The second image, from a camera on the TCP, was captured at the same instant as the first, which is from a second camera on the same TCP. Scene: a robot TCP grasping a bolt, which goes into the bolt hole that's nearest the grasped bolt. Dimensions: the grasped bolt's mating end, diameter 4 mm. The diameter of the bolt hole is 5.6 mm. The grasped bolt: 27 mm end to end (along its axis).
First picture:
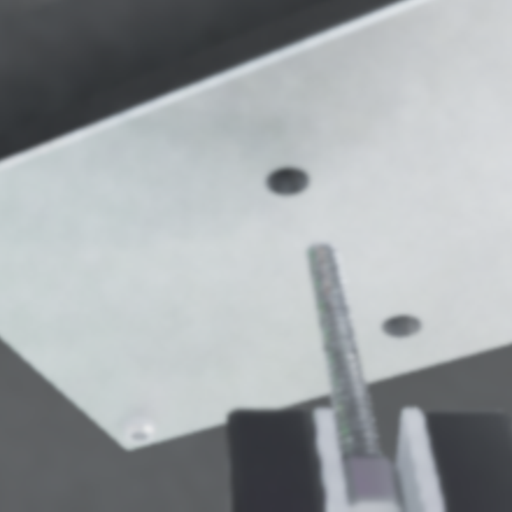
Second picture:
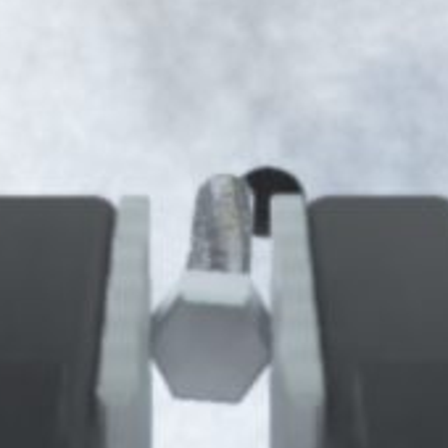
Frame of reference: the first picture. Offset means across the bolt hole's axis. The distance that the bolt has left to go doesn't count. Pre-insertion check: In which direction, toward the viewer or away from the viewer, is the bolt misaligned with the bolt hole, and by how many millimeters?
Away from the viewer, 3 mm

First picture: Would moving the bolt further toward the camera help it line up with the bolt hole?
Yes
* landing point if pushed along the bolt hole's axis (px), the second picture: (225, 162)

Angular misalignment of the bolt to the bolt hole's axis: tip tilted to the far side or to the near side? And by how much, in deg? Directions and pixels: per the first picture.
near side, 5°

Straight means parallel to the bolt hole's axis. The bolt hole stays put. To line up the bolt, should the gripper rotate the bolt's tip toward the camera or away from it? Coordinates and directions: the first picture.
Rotate the tip 5° away from the camera.
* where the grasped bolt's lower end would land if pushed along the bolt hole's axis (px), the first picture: (312, 197)
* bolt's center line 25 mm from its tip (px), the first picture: (366, 485)

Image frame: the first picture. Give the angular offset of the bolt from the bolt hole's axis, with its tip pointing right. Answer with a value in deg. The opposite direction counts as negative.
-1
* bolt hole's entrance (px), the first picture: (287, 181)
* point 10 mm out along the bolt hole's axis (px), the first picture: (299, 254)
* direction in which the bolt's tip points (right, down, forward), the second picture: [0.04, -0.26, 0.97]
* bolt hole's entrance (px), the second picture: (267, 202)
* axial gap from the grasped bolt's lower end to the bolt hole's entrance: 7 mm
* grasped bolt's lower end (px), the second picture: (224, 199)
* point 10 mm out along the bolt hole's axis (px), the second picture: (270, 259)
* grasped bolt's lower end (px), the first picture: (321, 249)
